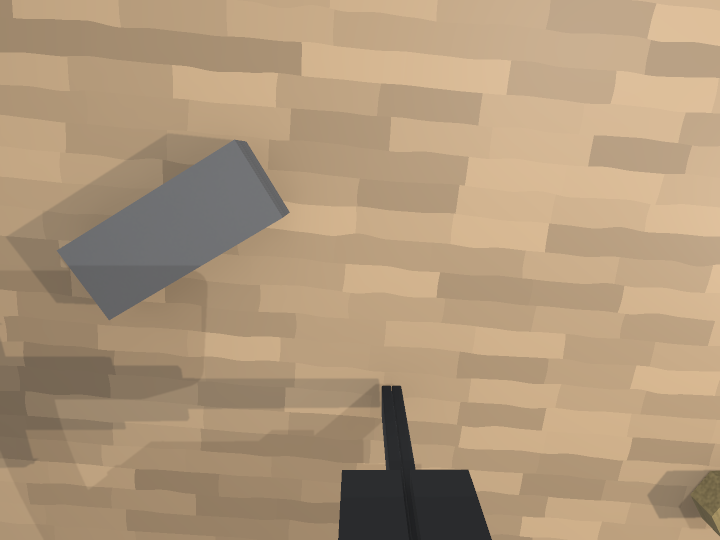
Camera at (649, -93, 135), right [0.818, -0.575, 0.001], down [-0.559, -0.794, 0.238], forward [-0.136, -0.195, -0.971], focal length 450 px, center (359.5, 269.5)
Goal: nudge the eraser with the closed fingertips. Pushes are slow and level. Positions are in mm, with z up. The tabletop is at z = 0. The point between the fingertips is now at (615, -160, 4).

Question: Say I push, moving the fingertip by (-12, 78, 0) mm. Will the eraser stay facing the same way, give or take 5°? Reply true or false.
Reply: false

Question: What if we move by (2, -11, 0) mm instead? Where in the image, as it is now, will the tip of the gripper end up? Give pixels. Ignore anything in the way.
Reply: (415, 421)

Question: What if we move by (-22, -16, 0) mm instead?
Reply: (362, 468)

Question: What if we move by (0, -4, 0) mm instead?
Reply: (397, 408)
